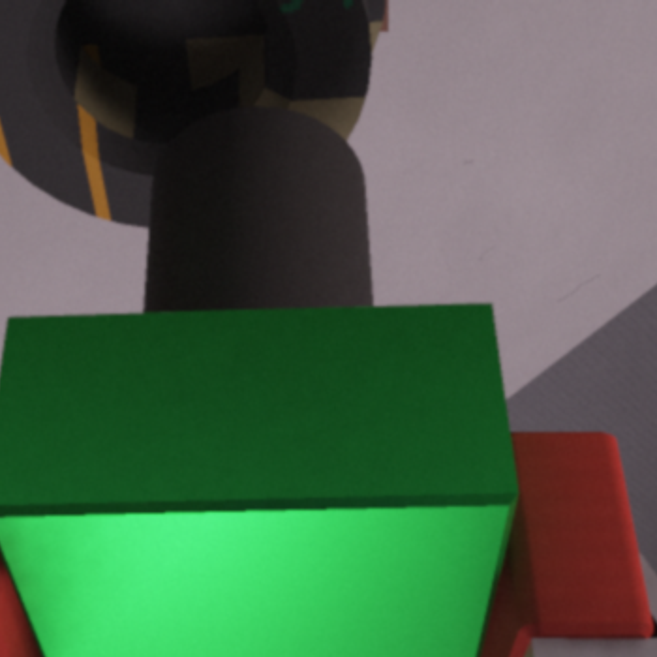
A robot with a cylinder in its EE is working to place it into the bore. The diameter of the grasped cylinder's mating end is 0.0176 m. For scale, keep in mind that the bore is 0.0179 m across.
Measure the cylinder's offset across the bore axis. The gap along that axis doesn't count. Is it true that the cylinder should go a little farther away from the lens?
No
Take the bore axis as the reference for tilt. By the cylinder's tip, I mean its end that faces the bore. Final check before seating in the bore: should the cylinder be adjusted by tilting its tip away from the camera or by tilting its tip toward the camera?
It should be adjusted by tilting its tip 2° away from the camera.
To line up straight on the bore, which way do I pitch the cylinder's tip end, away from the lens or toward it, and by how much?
Away from the lens, 2°
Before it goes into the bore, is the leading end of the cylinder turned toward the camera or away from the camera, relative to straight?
toward
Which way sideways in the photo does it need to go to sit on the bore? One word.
left
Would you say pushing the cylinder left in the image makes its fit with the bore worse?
No
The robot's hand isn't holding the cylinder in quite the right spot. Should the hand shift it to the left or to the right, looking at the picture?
It should shift it to the left.
